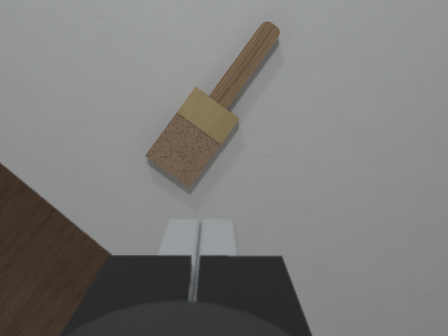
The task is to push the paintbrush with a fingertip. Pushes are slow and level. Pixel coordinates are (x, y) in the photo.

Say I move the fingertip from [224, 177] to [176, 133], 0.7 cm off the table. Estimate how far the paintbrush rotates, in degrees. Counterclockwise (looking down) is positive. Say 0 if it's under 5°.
-30
